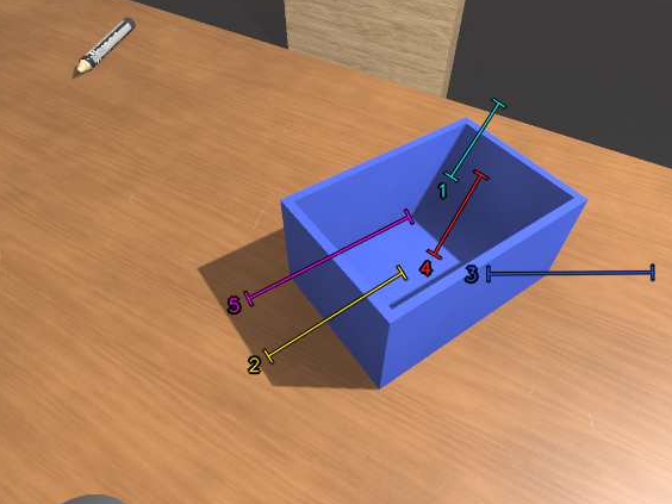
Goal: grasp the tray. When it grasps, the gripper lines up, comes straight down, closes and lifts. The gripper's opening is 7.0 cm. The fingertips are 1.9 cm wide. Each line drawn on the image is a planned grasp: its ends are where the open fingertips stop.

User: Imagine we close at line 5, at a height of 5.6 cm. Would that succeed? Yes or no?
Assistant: No
